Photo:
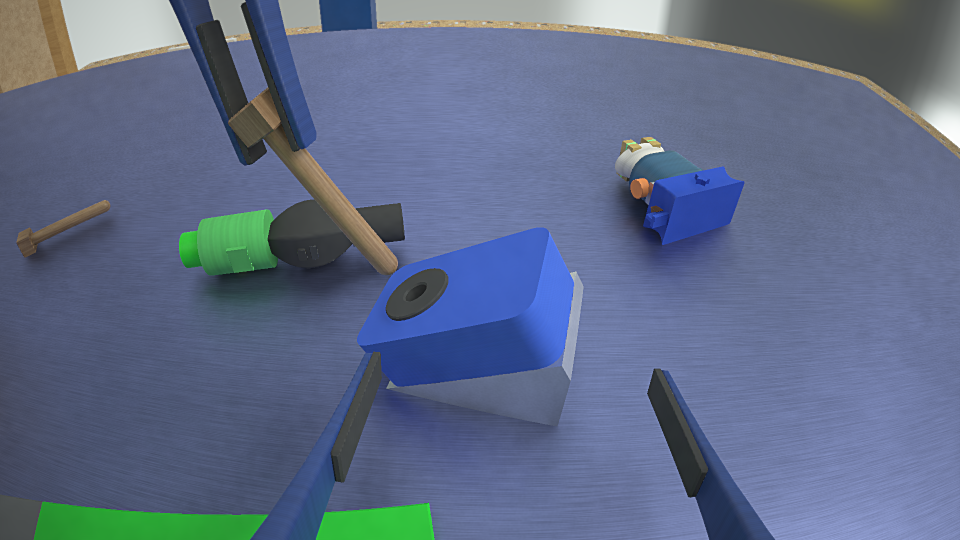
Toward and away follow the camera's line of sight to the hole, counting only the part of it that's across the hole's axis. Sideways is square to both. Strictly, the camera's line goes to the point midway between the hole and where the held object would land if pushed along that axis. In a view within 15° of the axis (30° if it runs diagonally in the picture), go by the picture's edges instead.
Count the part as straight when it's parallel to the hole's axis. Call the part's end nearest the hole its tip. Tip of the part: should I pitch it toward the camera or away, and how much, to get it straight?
Toward, 2°
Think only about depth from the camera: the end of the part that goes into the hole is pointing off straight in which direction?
Away from the camera
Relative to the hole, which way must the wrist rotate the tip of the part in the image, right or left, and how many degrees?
Left, 4 degrees
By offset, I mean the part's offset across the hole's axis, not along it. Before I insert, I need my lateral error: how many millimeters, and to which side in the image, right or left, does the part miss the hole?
1.7 mm, left
